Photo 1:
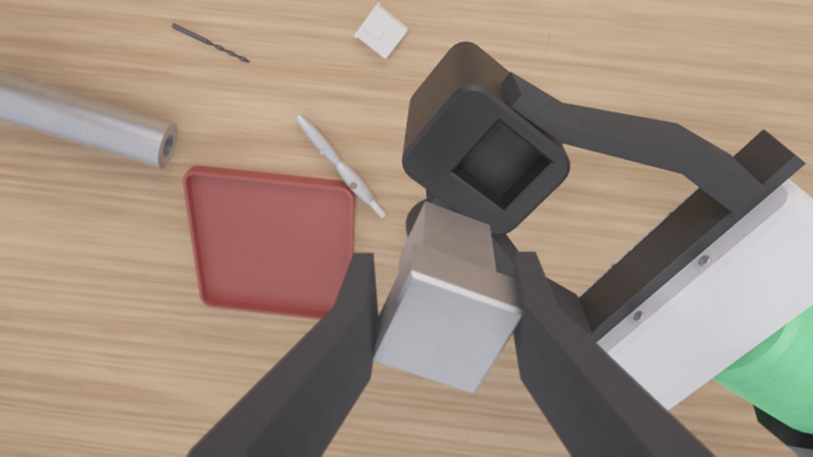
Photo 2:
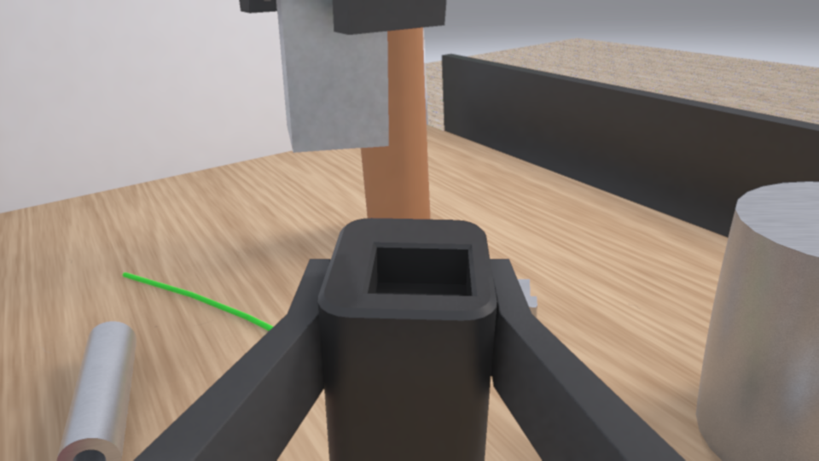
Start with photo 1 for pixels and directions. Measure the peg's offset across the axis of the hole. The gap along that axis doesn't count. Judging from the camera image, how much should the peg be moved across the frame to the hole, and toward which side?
21.3 mm toward the right
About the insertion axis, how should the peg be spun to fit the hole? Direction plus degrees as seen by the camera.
CW 16.3°
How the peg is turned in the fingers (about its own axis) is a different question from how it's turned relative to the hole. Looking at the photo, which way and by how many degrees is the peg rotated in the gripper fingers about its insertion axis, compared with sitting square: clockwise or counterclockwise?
clockwise, 23.7°
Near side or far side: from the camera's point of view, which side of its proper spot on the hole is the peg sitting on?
Far side
